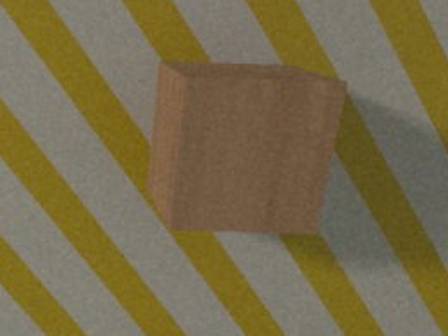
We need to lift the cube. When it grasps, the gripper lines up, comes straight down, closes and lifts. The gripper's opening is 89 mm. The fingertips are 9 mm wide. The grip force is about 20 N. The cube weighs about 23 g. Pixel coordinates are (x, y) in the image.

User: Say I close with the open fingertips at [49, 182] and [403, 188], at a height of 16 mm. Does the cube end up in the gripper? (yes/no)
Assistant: yes
